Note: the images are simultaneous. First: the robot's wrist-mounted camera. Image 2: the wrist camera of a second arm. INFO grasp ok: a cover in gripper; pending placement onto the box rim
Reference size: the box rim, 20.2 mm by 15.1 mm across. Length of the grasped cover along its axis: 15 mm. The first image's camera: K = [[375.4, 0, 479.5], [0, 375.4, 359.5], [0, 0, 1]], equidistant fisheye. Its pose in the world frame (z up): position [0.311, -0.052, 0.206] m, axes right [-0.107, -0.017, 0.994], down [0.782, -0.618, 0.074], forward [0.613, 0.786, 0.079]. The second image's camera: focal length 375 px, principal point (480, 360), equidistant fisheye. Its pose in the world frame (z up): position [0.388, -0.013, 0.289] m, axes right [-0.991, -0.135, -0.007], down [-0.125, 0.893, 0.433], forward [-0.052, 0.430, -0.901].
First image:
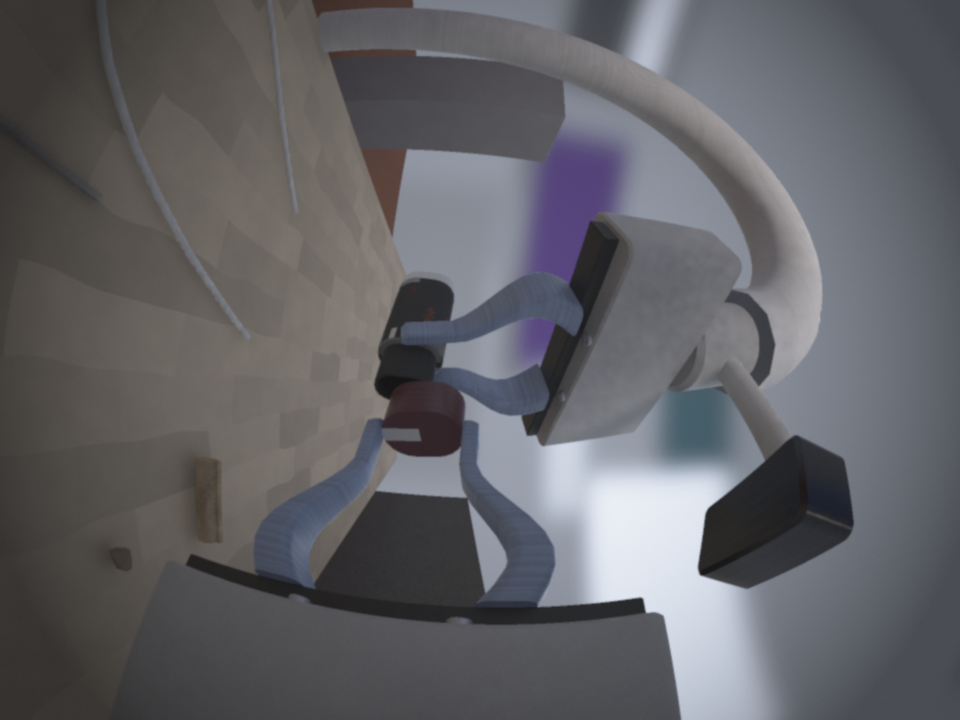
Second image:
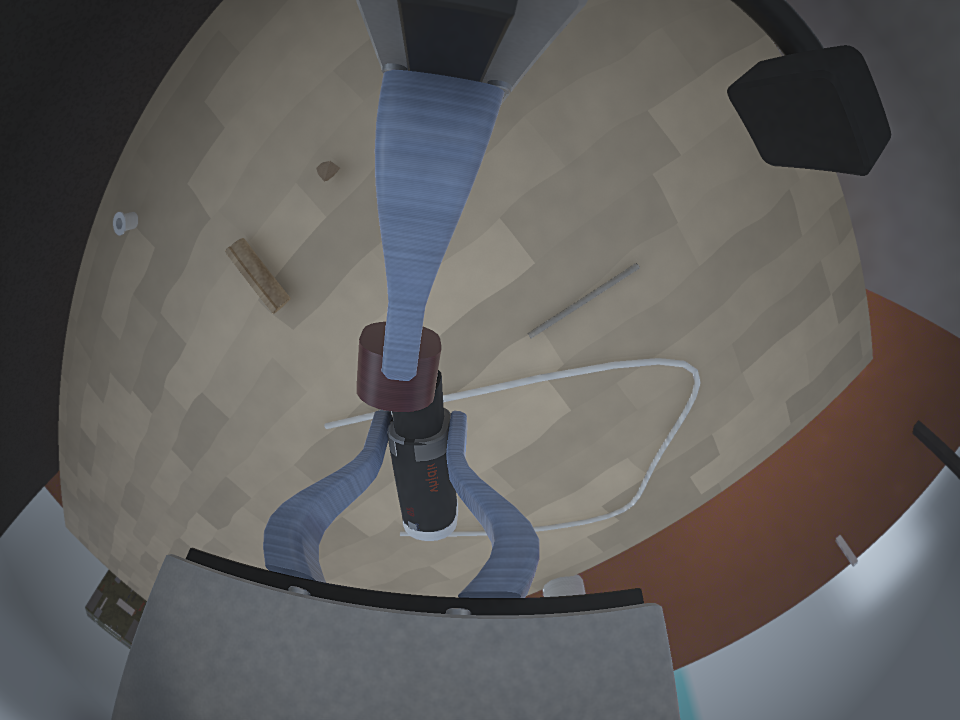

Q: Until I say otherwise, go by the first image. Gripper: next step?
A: Swing the cover's back end 11° further from the camera, pivoting on its leading end. Turn it 11° clockwise, as seen from its back end. Shift the cover 10 mm to the left and 3 mm nearer to the camera. Then slide it straight on.

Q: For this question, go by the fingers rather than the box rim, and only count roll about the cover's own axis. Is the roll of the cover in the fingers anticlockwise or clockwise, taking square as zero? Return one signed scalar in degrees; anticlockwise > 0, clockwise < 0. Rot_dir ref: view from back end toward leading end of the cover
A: 2

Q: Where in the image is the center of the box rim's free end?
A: (402, 389)

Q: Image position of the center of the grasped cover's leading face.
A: (428, 405)

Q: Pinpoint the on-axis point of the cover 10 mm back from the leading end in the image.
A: (423, 425)

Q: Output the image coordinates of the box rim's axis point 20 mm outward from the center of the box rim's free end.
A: (390, 438)

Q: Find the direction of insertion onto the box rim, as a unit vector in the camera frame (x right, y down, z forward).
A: [0.06, -0.72, 0.69]

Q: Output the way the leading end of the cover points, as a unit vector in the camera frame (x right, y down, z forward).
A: [0.03, -0.57, 0.82]

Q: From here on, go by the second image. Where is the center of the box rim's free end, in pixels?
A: (415, 380)

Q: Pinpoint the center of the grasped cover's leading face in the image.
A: (395, 387)

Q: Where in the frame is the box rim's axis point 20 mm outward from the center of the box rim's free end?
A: (410, 316)

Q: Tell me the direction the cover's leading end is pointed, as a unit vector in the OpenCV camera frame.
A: [-0.18, 0.91, 0.38]

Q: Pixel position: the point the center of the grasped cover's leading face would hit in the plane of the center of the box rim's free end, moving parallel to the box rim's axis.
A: (396, 394)

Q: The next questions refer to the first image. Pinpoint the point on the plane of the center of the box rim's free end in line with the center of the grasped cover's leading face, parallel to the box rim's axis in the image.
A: (428, 399)
